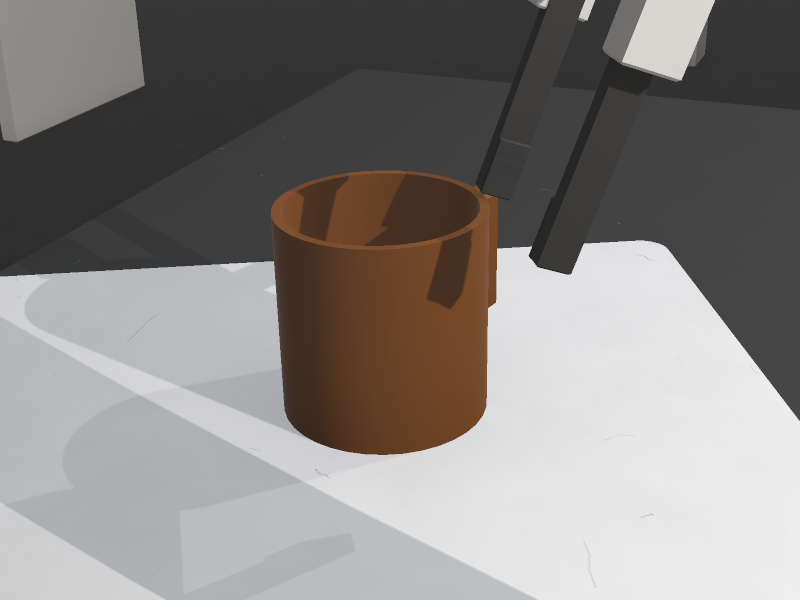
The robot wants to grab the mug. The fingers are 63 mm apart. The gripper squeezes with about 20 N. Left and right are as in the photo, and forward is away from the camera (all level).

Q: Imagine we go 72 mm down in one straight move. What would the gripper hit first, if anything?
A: The mug
